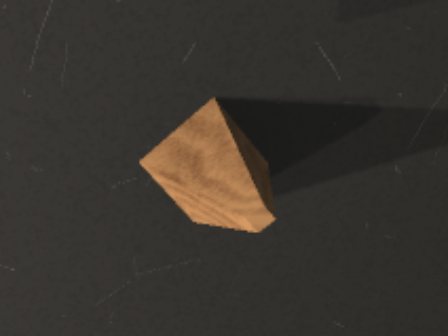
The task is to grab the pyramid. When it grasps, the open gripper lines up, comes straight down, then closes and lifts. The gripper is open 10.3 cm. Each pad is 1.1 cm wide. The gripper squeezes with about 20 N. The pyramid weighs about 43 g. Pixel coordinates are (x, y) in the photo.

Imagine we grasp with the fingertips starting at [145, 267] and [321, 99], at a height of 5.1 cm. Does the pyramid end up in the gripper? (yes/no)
yes
